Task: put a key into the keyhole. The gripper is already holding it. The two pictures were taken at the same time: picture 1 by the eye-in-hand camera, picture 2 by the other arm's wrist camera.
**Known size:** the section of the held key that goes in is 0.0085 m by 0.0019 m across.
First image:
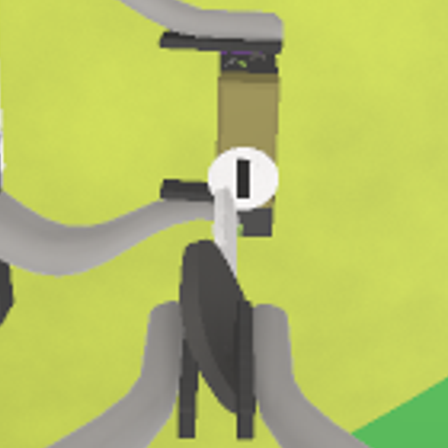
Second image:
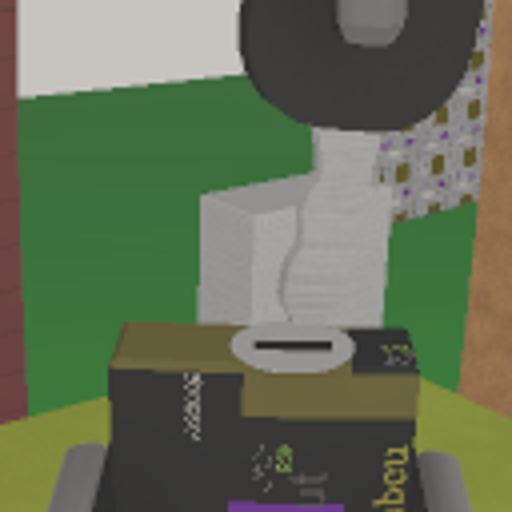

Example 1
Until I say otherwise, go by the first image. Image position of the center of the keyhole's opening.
[243, 179]

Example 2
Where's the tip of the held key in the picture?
[225, 192]

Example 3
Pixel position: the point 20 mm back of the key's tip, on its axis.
[223, 259]

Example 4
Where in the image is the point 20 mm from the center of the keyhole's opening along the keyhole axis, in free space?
[244, 228]

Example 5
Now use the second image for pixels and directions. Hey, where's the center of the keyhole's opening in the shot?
[292, 345]

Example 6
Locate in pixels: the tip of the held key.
[301, 320]

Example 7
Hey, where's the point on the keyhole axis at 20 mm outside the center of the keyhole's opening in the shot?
[298, 184]

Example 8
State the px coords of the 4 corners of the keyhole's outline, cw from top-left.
[253, 340], [331, 341], [332, 351], [253, 350]

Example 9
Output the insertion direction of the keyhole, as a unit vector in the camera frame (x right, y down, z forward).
[-0.02, 0.99, 0.14]

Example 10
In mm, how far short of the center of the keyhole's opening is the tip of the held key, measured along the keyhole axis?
5 mm

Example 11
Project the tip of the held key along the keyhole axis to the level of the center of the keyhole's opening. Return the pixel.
[299, 359]

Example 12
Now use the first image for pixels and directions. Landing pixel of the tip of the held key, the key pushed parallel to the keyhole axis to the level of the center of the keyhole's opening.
[225, 181]

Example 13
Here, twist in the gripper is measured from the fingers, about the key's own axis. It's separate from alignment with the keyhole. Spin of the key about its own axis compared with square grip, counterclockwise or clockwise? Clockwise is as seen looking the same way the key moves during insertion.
counterclockwise

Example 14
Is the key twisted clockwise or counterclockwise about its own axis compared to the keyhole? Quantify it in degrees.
23 degrees counterclockwise

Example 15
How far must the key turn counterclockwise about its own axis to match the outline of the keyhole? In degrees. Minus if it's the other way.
-23

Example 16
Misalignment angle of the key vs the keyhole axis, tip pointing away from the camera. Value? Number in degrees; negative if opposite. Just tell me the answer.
-9

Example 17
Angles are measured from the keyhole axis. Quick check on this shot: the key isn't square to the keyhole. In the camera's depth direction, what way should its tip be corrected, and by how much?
Away from the camera, 9°

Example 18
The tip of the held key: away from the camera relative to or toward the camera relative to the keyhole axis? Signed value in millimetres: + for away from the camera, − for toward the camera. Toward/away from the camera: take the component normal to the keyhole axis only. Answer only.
1

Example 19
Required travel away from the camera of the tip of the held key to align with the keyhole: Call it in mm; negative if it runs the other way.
-1

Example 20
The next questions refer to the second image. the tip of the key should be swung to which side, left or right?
right
